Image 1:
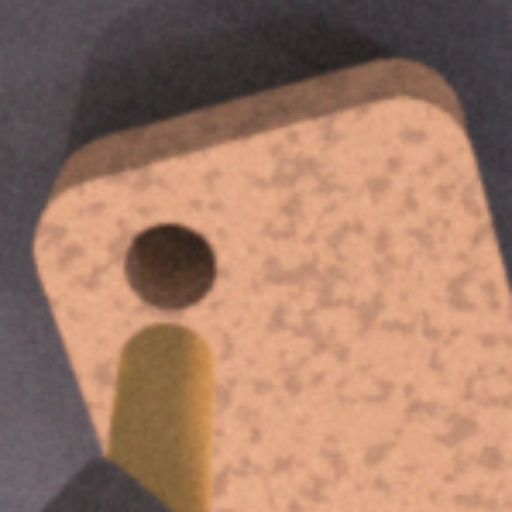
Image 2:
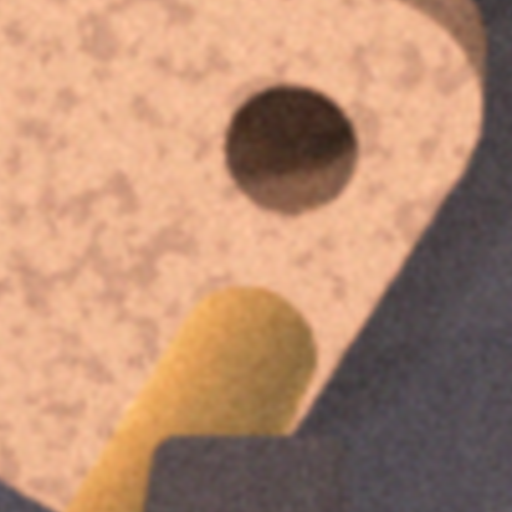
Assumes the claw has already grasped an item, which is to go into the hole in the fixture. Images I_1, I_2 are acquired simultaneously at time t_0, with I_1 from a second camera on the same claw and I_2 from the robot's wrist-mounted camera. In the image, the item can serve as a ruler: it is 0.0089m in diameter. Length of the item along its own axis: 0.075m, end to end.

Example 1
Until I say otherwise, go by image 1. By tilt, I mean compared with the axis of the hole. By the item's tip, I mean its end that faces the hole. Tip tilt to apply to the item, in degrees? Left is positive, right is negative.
-3°
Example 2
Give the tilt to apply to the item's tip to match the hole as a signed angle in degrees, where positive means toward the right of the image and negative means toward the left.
+3°
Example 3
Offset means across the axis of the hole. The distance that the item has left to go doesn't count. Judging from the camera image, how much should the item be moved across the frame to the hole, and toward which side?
1.6 mm toward the left
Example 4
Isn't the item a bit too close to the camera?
Yes
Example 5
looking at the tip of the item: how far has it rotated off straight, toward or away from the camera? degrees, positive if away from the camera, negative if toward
-4°
